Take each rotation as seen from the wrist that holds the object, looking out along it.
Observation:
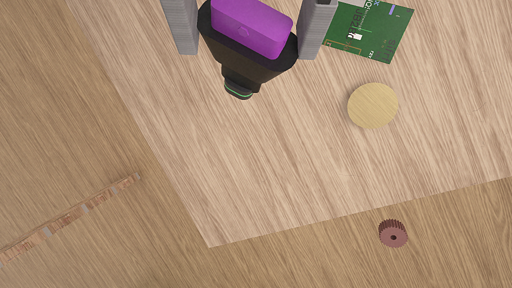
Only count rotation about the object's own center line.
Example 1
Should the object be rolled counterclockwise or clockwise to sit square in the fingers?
Counterclockwise
